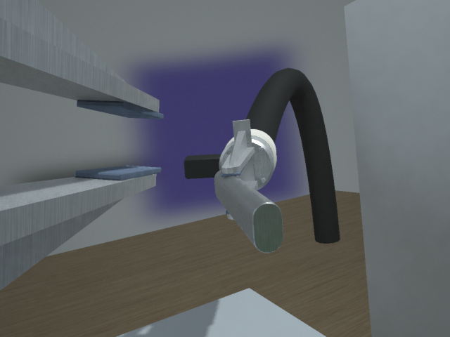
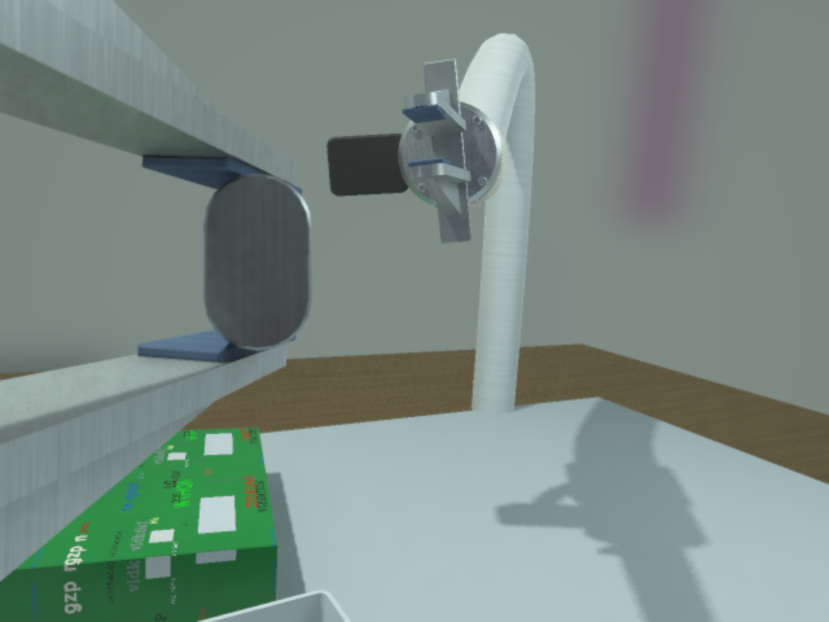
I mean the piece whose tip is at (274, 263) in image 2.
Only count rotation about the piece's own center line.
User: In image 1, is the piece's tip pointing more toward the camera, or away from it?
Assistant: Toward
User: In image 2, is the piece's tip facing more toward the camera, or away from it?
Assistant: Away
